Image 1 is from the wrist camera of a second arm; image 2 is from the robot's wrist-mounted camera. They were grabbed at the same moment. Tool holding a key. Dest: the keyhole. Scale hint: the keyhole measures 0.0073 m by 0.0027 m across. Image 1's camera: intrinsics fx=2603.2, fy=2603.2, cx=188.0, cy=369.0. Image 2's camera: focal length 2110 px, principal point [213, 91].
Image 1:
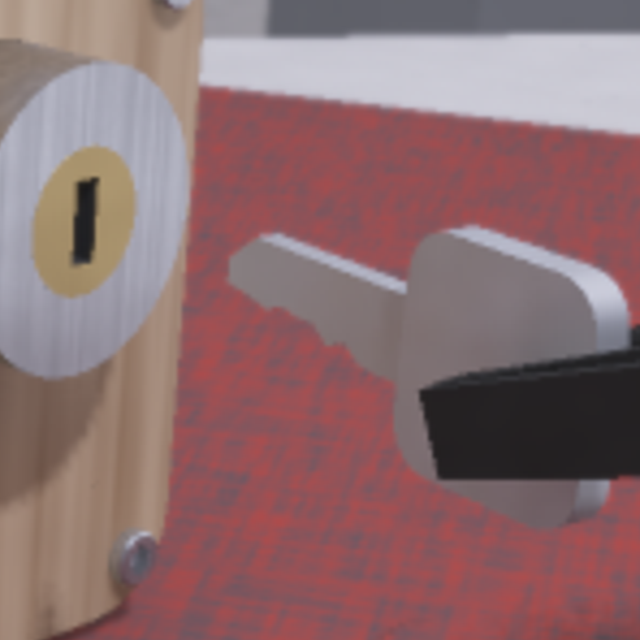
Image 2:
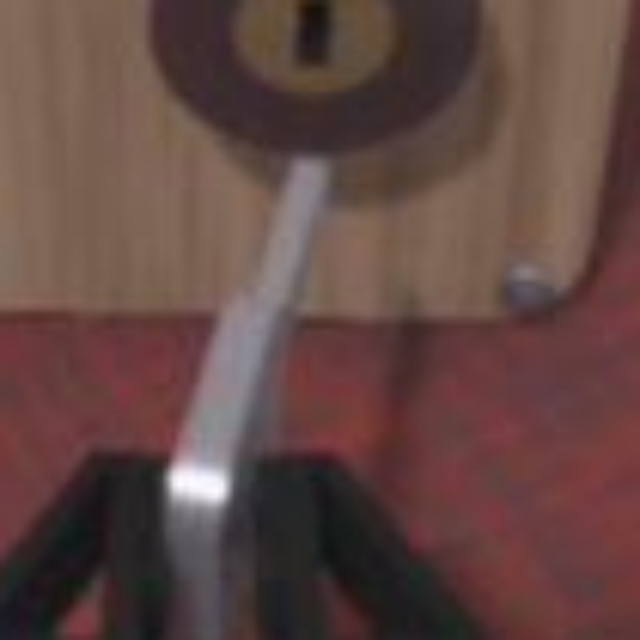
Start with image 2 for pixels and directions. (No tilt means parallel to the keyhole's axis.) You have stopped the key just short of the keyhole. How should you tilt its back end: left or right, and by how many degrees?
Right, 12°

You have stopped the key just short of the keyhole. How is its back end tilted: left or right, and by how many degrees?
Left, 12°

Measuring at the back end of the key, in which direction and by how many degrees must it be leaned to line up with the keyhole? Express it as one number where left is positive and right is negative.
-12°
